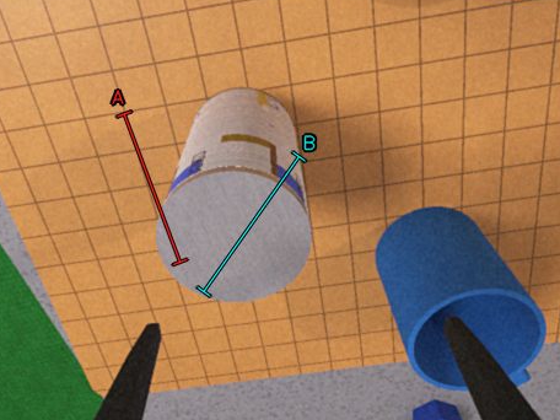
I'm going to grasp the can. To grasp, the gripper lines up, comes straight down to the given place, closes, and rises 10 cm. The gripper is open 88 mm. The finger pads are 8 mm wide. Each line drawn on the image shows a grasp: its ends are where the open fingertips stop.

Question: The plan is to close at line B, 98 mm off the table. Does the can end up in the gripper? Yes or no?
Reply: Yes
